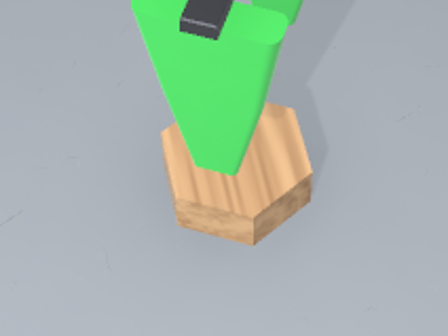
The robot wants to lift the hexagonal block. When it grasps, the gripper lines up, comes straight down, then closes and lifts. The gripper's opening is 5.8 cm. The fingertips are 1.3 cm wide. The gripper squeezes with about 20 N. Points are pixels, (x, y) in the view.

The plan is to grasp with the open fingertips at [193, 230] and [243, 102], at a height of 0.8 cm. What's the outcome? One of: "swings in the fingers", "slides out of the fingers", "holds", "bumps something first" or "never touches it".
holds
